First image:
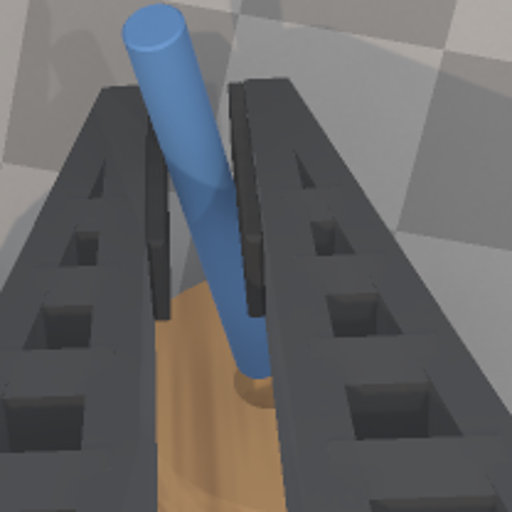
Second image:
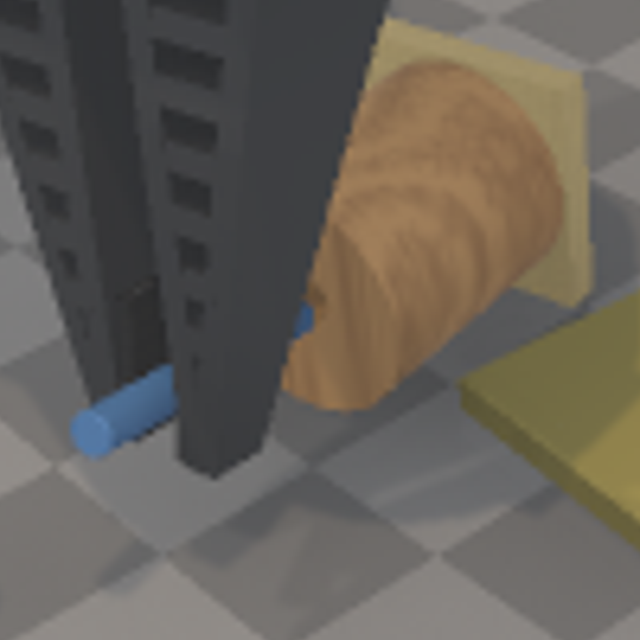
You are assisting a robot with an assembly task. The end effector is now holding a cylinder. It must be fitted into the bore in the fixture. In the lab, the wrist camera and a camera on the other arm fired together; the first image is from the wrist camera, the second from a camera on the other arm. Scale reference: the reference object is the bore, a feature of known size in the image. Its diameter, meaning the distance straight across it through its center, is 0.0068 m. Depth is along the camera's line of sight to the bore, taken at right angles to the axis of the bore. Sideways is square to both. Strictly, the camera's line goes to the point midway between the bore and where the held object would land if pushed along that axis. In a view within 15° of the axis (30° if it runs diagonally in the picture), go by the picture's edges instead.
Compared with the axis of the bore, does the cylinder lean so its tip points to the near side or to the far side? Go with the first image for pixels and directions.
Far side

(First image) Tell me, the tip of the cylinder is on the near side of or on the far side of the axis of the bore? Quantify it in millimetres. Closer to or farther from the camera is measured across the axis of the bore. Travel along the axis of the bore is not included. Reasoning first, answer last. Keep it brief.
The first image: tip at (259, 354), bore at (267, 382)
The second image: tip at (296, 314), bore at (306, 298)
Let g be the gap along the axis, d the offset away from the first image's camera, and s the offset to the right in the first image
s ≈ -0.7 mm
In the first image it looks 2.4 mm out along the axis: 0.74 g + 0.67 d = 2.4
In the second image it looks 0.8 mm across the axis (down is positive): 0.64 d - 0.77 s = 0.8
Solving: g = 2.9 mm, d = 0.4 mm
Final answer: Far side, 0.4 mm

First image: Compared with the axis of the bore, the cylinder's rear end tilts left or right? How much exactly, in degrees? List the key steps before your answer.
Tip at (259, 354)
30 mm back along its center line: (196, 160)
If it were straight, that would be at (253, 84)
The difference has a component of 55.7 px left
At about 10.99 px/mm, that's 55.7 / 10.99 = 5.1 mm
Its rear end leans asin(5.1 / 30) = 10° that way, so its tip points right
Final answer: Left, 10 degrees
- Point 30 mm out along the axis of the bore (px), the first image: (261, 114)
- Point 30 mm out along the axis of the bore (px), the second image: (144, 427)
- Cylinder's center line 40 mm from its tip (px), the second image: (122, 416)
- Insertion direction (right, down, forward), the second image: [0.53, -0.43, 0.73]
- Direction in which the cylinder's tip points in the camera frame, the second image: [0.34, -0.18, 0.92]
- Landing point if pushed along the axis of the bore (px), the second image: (311, 303)
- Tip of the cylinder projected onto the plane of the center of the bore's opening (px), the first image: (260, 378)

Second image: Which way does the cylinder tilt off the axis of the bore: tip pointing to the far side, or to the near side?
Far side

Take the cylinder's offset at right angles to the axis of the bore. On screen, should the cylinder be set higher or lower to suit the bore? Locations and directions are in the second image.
higher
